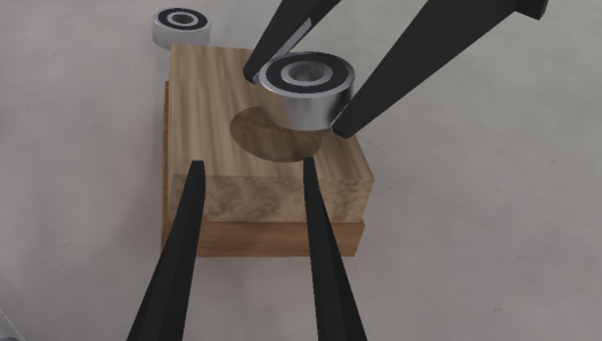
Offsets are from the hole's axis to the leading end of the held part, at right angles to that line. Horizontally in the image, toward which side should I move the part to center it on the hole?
The left.

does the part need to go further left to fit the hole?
yes

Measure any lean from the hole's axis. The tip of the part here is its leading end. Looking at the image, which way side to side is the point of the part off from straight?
Right

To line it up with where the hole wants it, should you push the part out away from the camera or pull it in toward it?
Pull in
